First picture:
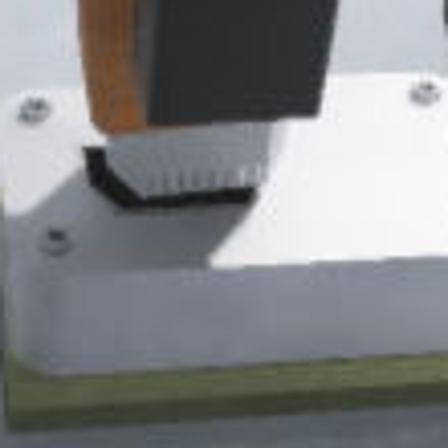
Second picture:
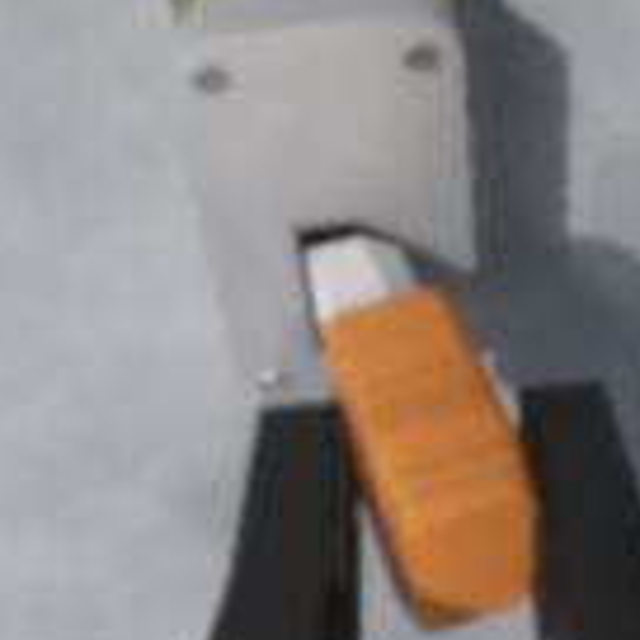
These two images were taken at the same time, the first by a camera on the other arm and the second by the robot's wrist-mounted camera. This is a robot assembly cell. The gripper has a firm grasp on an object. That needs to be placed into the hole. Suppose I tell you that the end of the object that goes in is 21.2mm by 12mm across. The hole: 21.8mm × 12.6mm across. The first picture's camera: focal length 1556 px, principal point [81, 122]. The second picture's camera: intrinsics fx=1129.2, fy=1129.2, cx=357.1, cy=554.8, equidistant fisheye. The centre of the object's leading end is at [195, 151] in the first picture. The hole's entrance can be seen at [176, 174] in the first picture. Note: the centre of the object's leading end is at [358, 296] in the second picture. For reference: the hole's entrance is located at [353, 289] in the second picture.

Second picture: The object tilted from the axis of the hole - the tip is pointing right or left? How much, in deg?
left, 15°
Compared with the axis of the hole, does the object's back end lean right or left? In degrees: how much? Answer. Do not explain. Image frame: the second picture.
right, 15°
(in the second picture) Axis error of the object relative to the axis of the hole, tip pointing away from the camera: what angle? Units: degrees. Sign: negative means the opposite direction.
-4
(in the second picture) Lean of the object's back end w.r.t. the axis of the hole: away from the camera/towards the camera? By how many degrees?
away, 4°
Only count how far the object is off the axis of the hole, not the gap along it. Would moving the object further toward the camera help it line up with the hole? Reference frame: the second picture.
No
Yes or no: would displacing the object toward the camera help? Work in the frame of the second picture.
No
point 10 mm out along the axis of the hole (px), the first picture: [181, 108]
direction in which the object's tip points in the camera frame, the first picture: [0.03, 0.62, 0.79]
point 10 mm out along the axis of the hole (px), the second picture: [353, 334]
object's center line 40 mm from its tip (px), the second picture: [454, 522]
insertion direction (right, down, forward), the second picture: [-0.01, -0.78, 0.62]
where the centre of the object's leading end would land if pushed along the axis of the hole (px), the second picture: [358, 277]
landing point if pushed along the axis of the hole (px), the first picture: [193, 178]
